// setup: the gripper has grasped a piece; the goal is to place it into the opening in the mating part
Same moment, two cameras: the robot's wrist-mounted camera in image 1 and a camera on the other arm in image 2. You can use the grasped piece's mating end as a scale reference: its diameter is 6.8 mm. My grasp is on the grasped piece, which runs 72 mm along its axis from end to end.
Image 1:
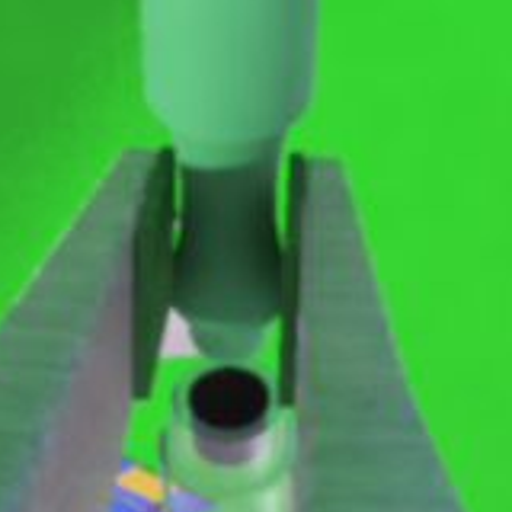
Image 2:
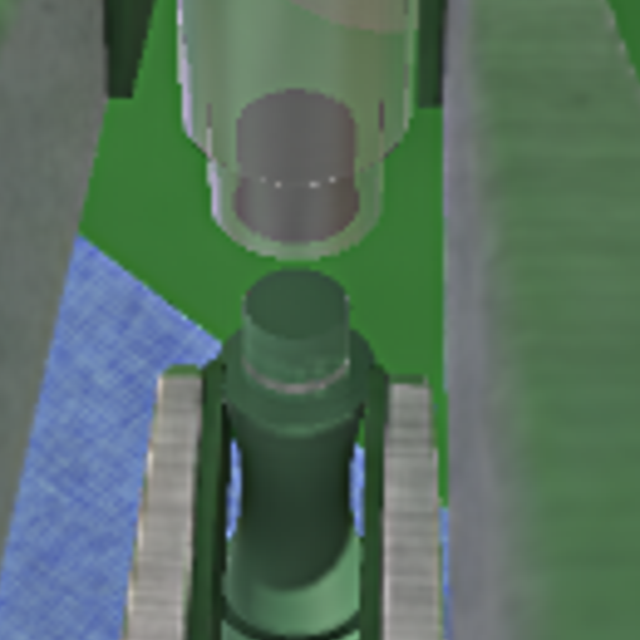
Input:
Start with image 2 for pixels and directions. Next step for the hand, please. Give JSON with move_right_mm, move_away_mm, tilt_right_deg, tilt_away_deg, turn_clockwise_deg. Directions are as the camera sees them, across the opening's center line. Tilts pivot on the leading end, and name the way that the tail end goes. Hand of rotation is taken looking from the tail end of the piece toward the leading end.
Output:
{"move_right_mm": 0.0, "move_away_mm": 0.0, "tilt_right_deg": 0, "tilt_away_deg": 1, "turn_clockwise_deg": 0}
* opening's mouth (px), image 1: (228, 397)
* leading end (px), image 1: (228, 333)
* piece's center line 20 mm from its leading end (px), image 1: (228, 163)
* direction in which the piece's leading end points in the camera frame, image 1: [-0.03, 0.75, 0.66]
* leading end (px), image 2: (296, 303)
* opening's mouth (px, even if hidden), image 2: (296, 200)
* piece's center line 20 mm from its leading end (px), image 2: (295, 509)
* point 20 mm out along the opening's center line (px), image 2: (298, 422)
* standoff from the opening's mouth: 8.8 mm
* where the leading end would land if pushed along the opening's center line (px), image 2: (295, 200)
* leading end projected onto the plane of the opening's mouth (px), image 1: (229, 397)
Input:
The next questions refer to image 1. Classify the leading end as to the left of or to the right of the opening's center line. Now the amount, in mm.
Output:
0.0 mm
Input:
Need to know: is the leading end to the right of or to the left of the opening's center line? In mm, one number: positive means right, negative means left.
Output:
0.0
